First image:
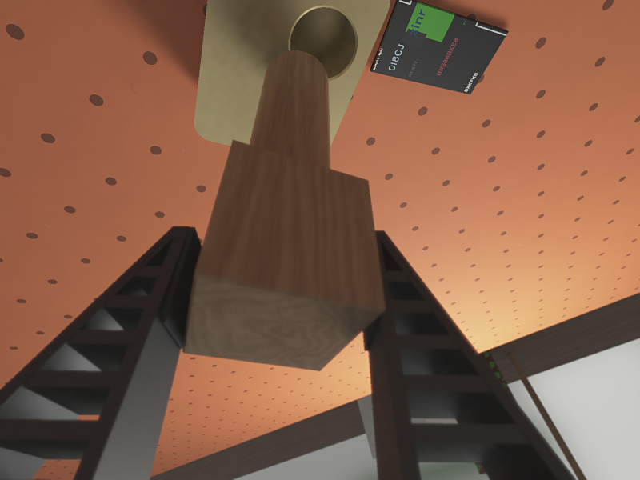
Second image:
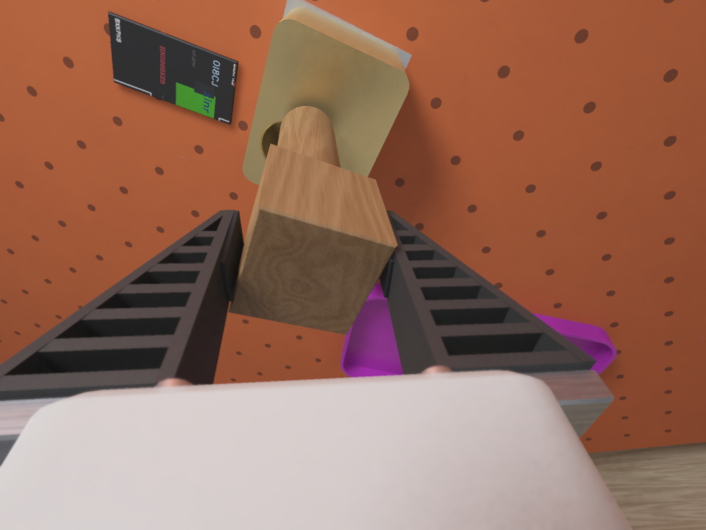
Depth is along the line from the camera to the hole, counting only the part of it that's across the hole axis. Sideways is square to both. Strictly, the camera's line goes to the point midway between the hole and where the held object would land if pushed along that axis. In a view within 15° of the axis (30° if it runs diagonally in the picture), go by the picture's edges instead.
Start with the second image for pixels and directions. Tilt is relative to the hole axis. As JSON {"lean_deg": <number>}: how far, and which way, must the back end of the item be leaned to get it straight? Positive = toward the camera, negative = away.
{"lean_deg": -5}

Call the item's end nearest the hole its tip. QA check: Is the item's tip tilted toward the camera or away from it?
The tip is tilted 5° away from the camera.

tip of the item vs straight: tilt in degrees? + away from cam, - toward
+5°

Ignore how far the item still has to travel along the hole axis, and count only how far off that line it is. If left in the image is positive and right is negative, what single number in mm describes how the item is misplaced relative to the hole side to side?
-6.6 mm

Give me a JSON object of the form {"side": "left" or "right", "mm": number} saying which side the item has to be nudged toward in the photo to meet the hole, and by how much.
{"side": "left", "mm": 6.6}

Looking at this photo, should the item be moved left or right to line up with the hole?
It should be moved left.

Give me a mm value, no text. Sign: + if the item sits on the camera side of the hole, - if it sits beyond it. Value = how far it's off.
13.5

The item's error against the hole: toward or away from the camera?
Toward

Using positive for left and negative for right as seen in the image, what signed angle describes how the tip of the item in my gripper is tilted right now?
5°

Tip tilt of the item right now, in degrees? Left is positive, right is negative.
+5°
